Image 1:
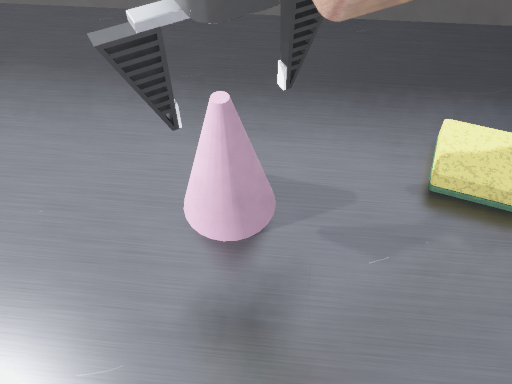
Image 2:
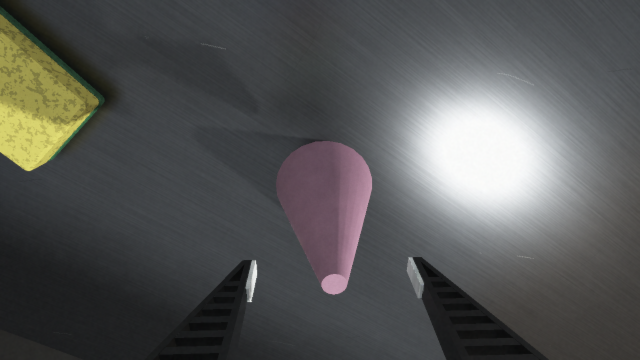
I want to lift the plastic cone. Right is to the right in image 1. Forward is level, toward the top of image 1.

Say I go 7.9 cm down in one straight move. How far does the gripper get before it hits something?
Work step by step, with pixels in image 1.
Path of the gripper's tip: [231, 104] to [237, 186]
Height above the table: 11.4 cm to 3.5 cm
After 7.3 cm, the body of the gripper hits the plastic cone at [223, 103].
Answer: About 7.3 cm
